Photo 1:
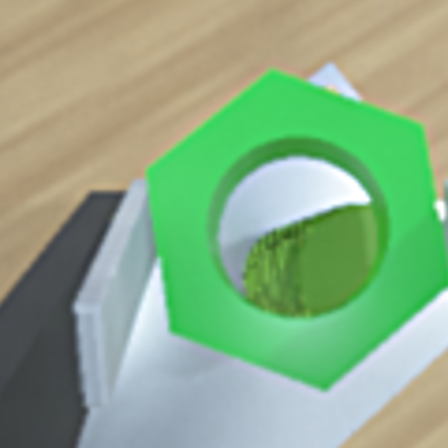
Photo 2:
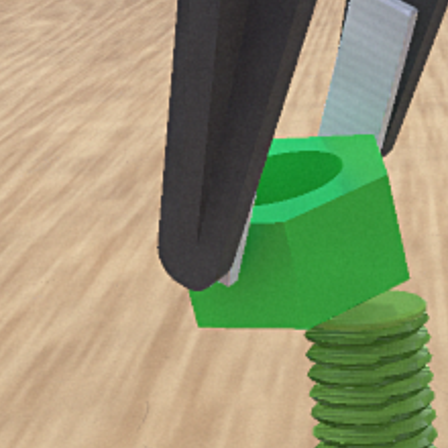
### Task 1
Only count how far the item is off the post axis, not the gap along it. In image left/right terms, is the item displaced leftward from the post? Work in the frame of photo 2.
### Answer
Yes

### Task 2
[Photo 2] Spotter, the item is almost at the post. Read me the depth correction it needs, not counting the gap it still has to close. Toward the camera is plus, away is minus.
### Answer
-6 mm

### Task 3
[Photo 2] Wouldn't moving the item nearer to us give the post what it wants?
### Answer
No

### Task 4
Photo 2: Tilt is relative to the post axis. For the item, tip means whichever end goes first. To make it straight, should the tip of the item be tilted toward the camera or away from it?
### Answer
The tip should be tilted 9.8° toward the camera.

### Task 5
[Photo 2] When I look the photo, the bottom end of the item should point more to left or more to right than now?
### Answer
left

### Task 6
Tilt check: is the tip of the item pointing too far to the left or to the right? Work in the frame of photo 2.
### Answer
right

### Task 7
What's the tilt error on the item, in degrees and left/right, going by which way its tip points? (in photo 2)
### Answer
7.6° right
